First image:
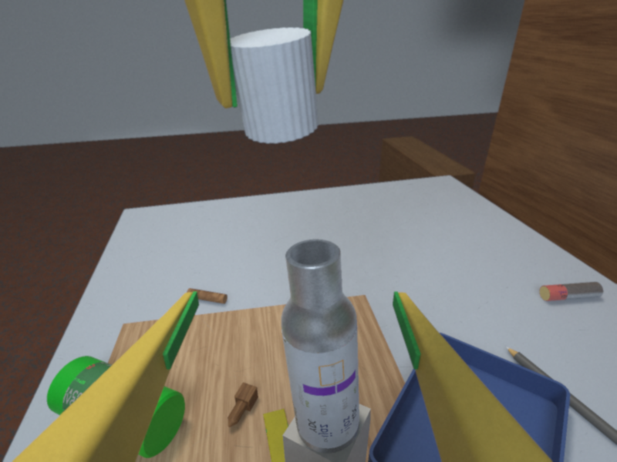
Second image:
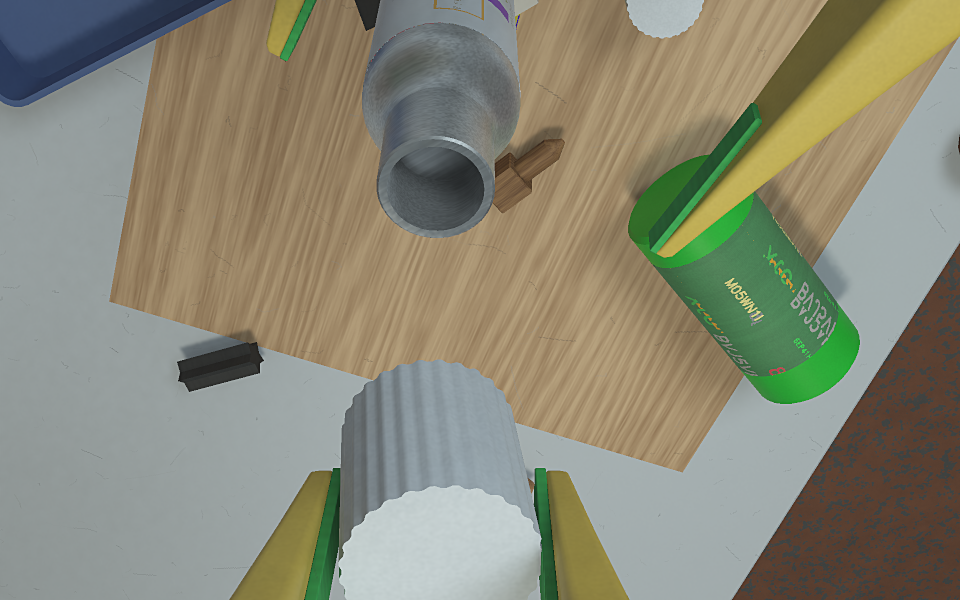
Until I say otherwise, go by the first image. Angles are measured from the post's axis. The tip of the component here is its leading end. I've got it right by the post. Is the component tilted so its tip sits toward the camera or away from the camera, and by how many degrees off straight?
Tip away from the camera, 10°

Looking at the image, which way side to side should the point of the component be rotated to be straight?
Left

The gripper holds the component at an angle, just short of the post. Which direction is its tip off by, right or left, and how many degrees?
Right, 2 degrees

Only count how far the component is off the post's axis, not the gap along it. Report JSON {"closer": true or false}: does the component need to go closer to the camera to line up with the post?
{"closer": true}

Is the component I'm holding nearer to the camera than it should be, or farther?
It's farther than it should be.

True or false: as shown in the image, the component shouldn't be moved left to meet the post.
True

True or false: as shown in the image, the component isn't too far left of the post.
False
